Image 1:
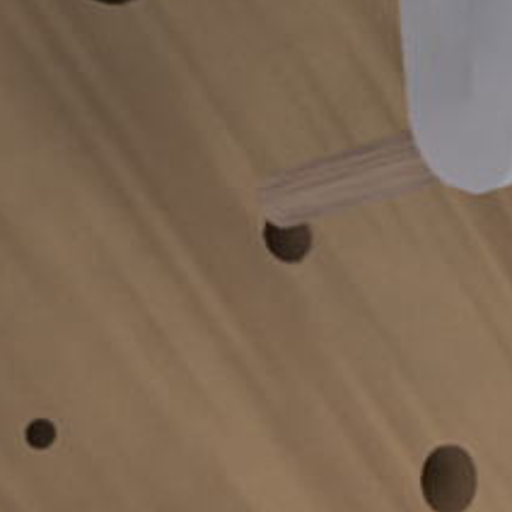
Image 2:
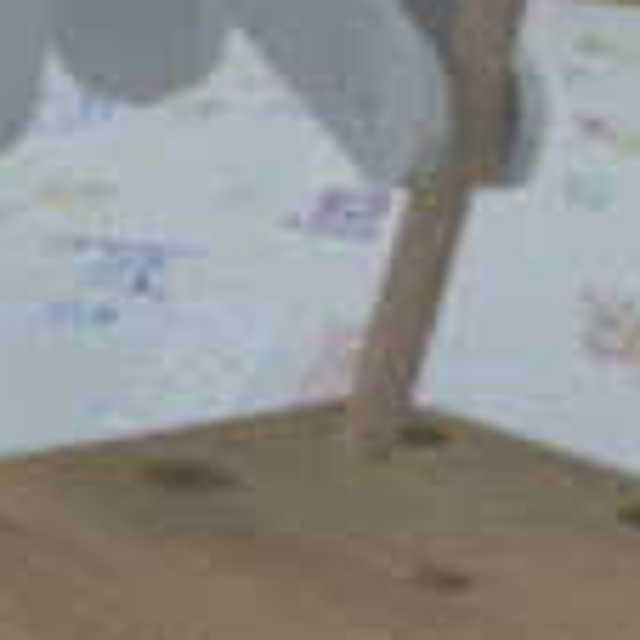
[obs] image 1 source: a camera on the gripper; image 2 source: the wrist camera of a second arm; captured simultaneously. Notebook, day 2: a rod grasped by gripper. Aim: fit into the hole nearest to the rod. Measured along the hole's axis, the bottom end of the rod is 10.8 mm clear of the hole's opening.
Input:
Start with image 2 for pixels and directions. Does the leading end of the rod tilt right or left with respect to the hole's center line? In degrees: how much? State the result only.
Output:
left, 10 degrees
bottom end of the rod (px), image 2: (364, 453)
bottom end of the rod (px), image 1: (277, 200)
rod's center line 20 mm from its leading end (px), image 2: (429, 232)
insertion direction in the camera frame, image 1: [-0.69, 0.14, 0.71]
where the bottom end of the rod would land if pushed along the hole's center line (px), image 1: (219, 217)
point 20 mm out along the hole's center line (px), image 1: (404, 204)
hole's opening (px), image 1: (289, 235)
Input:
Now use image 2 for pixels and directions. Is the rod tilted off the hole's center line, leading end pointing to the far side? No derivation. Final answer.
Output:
no
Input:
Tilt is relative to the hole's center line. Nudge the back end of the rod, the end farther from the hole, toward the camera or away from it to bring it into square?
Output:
Toward the camera
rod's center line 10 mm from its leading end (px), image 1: (352, 178)
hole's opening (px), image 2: (442, 579)
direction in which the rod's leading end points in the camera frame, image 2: [-0.27, 0.96, 0.11]
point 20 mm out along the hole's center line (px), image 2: (470, 360)
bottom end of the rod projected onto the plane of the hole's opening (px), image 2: (350, 570)
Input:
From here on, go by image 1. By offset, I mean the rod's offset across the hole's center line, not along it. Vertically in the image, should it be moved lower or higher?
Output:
Lower
